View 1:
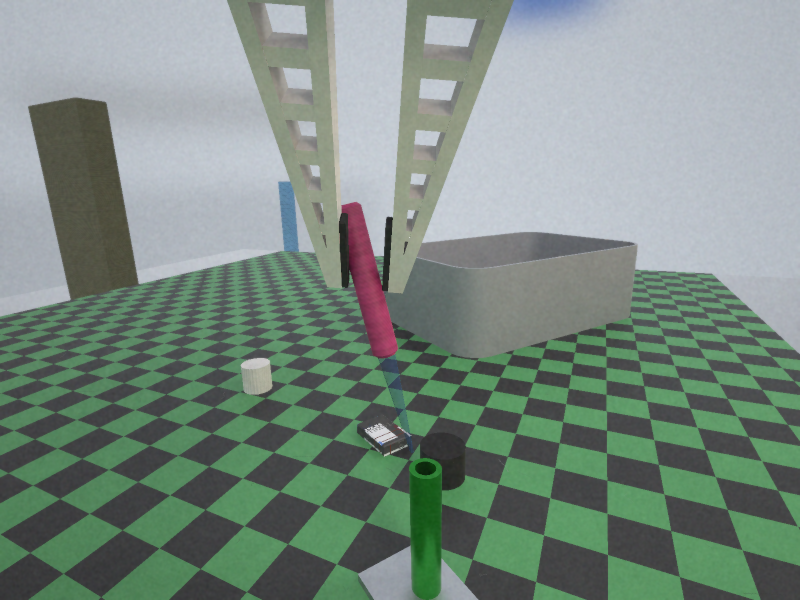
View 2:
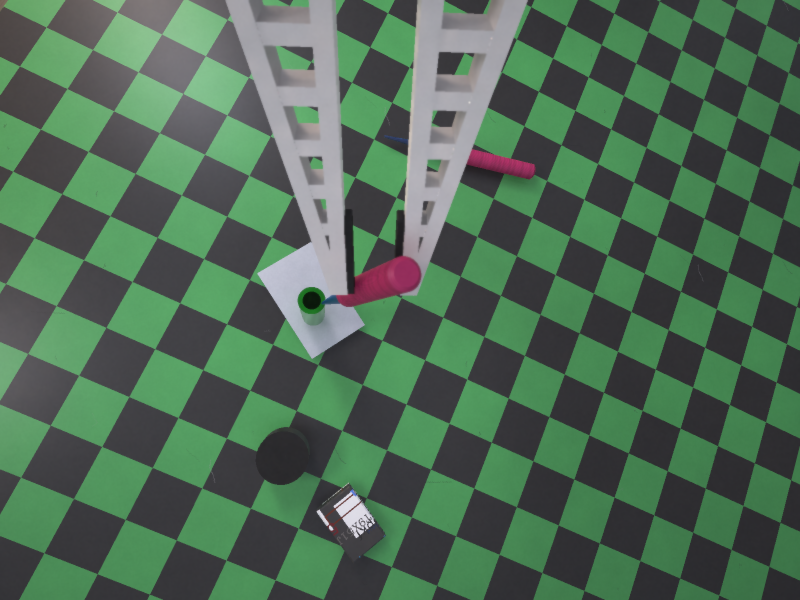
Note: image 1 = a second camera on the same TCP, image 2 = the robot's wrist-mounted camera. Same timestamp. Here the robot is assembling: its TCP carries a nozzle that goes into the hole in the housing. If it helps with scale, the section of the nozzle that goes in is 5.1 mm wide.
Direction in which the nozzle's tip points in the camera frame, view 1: [0.24, 0.95, 0.19]
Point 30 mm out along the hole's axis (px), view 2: [310, 285]
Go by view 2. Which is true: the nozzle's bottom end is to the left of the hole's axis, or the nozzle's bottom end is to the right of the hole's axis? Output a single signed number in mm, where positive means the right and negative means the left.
3.9
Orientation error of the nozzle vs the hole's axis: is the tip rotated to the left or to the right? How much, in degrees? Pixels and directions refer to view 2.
13° left
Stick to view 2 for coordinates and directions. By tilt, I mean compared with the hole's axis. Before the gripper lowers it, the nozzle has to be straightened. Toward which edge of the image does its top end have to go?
Left
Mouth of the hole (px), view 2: [311, 300]
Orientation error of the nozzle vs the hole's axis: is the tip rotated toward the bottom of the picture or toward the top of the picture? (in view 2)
Up
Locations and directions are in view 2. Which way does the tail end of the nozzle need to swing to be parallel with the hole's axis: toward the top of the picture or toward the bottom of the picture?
Up
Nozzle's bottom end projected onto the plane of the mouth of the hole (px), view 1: [412, 465]
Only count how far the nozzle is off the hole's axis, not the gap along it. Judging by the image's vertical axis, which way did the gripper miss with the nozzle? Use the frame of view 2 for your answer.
Down
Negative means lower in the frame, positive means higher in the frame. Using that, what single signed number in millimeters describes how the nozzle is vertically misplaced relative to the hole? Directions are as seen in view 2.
-1.5 mm
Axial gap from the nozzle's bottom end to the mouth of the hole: 4.4 mm
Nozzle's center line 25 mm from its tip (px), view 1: [391, 375]
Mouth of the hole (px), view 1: [425, 468]
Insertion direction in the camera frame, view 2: [-0.16, 0.14, 0.98]
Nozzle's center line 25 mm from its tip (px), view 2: [342, 296]
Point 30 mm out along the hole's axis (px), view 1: [424, 375]
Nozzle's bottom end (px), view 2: [322, 303]
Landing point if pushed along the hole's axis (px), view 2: [322, 304]
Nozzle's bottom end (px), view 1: [412, 452]
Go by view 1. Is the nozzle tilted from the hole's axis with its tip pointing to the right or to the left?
Right
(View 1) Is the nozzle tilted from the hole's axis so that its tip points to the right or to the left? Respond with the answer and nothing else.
Right
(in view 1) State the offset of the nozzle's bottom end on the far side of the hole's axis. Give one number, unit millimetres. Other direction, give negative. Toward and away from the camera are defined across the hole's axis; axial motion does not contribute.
1.4
